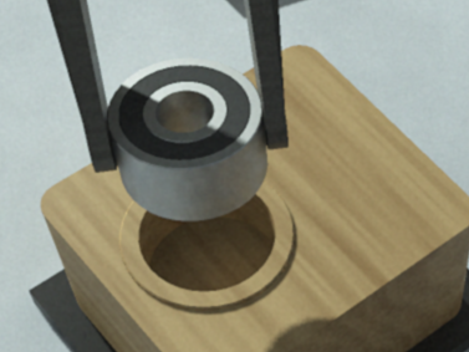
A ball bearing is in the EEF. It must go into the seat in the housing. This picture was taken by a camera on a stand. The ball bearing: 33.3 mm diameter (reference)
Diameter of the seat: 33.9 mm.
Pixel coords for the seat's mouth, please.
(207, 233)
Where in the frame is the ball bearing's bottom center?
(194, 164)
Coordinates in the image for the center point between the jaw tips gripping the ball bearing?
(193, 158)
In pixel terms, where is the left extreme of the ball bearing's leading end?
(120, 175)
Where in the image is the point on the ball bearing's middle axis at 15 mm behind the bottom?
(185, 116)
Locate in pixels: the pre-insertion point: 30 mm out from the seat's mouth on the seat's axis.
(193, 157)
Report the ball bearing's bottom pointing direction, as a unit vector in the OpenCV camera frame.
[-0.04, 0.52, 0.86]
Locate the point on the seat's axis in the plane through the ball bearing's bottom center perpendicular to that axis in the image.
(194, 164)
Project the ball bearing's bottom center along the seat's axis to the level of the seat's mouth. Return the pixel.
(207, 233)
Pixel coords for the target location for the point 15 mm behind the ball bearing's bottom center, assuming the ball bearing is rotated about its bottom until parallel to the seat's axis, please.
(186, 120)
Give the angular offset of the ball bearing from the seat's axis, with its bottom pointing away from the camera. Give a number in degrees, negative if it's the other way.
-5
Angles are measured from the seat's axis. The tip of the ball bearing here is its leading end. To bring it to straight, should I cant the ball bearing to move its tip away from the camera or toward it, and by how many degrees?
Tip away from the camera, 5°
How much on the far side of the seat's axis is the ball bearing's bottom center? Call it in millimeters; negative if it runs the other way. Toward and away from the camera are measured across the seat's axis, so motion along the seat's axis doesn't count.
0.0
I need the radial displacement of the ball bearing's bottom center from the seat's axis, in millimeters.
0.0 mm
